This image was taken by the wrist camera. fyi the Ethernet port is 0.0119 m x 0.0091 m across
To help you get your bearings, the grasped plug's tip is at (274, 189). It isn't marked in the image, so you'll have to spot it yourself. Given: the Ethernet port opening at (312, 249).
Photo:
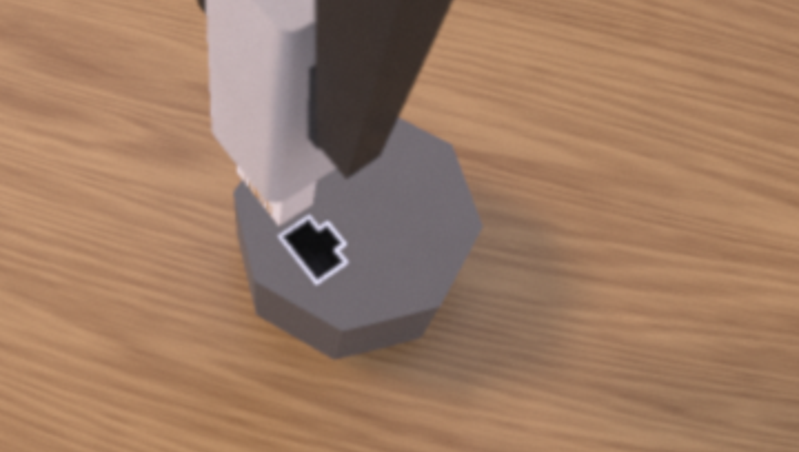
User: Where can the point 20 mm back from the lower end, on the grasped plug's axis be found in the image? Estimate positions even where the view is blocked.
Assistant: (279, 126)
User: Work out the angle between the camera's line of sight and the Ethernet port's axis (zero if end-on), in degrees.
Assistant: 21.9
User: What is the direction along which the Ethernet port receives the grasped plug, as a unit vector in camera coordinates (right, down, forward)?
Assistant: [0.00, 0.55, 0.83]
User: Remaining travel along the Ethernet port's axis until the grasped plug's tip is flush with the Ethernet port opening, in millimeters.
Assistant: 34 mm
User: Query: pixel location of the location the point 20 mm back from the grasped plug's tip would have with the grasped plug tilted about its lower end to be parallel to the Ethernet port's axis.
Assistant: (275, 128)
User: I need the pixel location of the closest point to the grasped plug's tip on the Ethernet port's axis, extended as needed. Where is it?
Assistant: (322, 173)
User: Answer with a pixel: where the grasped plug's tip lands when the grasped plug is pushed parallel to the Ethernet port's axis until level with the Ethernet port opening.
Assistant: (273, 263)
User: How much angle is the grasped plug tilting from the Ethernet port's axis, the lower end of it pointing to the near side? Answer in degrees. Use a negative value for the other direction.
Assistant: 1.3
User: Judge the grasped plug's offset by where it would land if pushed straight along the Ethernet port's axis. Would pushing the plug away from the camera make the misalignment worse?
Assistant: No
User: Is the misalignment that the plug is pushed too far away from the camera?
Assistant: No
